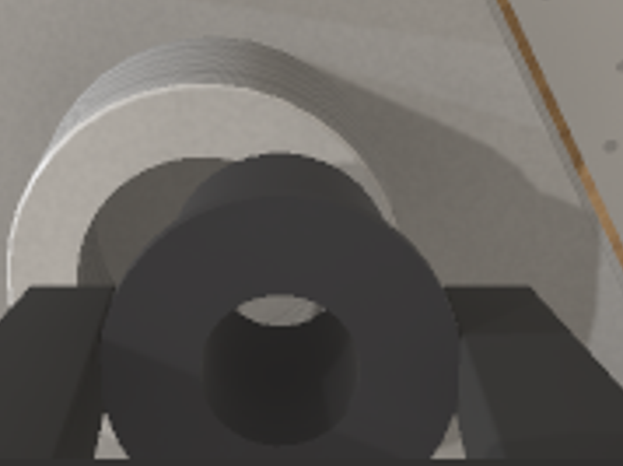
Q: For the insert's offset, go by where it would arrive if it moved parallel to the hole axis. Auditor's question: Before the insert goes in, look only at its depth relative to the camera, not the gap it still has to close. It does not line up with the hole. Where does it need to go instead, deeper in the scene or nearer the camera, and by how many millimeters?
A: Deeper in the scene, 4 mm
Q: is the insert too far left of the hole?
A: no
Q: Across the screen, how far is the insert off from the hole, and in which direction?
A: 7 mm to the right
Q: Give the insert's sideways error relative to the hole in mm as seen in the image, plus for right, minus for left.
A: +7 mm
